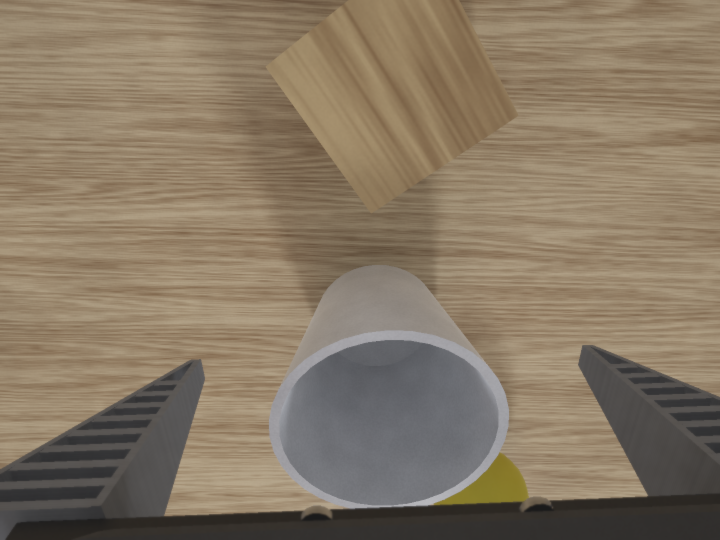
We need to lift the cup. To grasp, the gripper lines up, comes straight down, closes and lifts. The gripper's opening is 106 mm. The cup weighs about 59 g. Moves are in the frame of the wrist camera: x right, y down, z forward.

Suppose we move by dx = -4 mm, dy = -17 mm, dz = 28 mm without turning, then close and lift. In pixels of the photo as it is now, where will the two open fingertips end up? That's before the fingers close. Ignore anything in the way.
[219, 302] and [530, 291]

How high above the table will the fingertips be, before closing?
55 mm

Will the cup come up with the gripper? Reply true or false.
false
